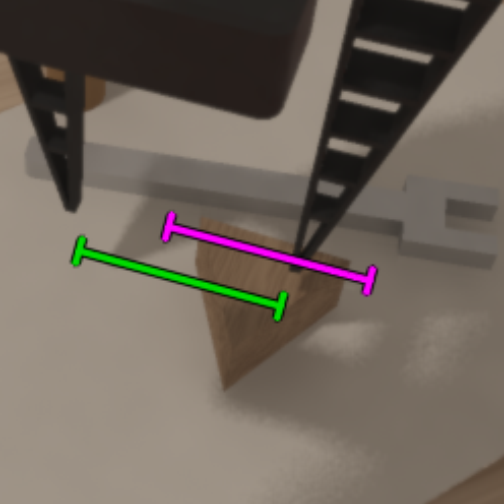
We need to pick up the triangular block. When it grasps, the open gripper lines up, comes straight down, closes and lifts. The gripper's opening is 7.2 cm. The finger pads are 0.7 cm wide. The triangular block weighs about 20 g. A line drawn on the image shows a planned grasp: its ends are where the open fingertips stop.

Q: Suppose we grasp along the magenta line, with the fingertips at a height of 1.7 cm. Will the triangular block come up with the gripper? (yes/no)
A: yes
